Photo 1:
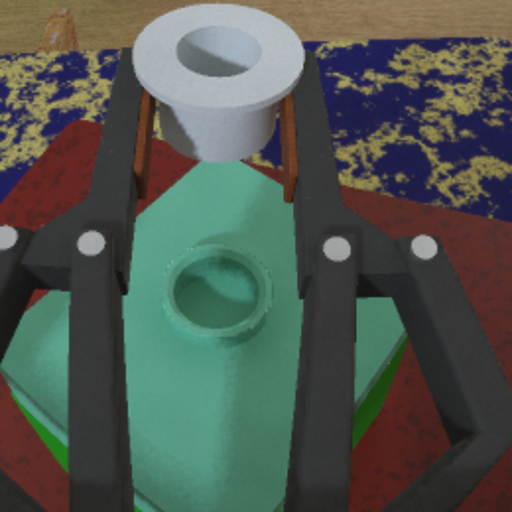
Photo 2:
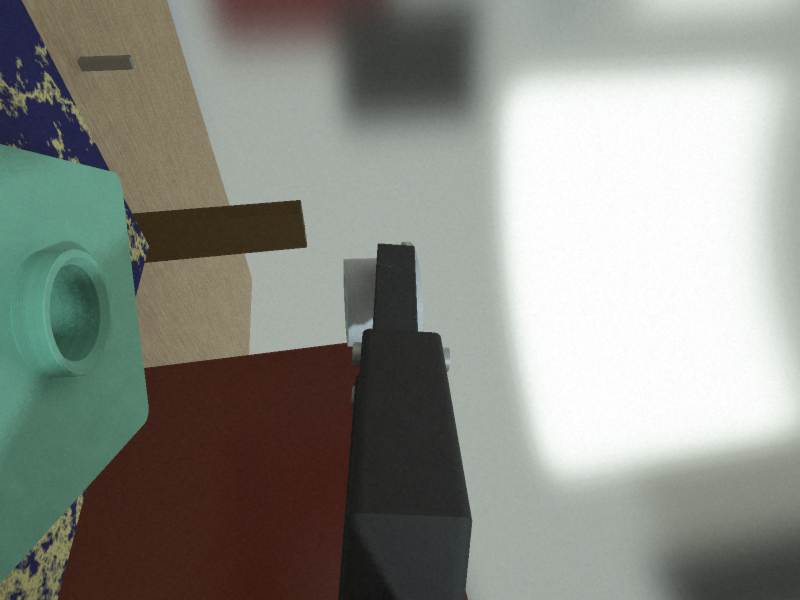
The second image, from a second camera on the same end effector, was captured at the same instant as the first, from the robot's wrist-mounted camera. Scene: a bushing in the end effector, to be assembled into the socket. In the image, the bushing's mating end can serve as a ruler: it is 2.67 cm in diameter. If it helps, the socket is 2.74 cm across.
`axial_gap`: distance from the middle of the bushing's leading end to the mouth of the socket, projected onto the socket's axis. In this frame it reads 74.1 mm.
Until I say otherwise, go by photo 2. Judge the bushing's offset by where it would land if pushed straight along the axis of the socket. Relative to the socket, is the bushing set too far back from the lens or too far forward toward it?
Too far forward toward the lens, 1.6 mm.
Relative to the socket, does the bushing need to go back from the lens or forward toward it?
Back from the lens, 1.6 mm.
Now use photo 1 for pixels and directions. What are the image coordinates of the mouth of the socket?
[216, 288]
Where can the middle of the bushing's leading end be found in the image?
[217, 120]
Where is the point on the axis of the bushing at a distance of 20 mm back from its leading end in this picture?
[218, 50]
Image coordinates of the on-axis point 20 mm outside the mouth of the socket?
[217, 252]
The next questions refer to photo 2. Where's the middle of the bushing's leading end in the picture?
[345, 302]
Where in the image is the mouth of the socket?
[83, 312]
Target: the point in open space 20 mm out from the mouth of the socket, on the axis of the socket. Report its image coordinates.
[158, 309]
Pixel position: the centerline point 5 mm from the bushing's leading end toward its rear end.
[362, 302]
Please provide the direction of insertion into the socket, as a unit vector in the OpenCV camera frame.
[-0.99, 0.04, -0.15]
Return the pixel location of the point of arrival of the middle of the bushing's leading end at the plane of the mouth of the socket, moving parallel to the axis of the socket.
[80, 313]
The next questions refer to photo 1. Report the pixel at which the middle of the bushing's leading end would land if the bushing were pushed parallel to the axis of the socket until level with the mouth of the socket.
[213, 291]
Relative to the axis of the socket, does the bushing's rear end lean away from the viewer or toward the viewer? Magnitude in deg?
0°
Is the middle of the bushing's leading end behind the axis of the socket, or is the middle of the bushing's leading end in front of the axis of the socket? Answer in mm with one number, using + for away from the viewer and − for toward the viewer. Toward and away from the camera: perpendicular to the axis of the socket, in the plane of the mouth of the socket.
-1.3
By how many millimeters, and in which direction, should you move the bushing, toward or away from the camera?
1.3 mm away from the camera
